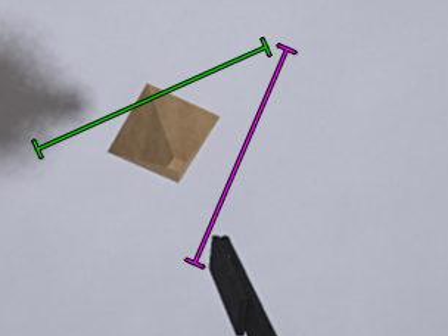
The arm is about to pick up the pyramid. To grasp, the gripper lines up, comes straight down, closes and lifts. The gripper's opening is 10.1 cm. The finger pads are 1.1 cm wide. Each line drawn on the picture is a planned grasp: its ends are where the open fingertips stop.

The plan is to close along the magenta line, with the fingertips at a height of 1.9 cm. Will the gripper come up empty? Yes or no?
Yes
